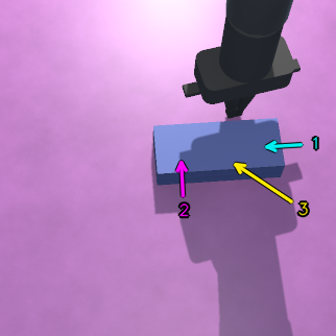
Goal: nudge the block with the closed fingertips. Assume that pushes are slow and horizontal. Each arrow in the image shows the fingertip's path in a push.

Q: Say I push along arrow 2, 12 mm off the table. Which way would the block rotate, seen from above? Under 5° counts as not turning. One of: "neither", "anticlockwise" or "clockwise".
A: clockwise
